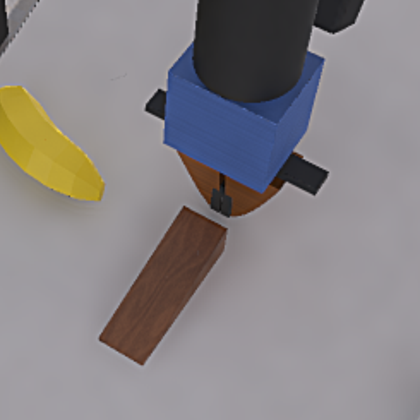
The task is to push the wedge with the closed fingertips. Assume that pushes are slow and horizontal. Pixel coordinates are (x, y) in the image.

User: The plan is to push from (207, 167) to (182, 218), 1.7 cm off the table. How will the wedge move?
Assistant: It slides along with almost no turn.
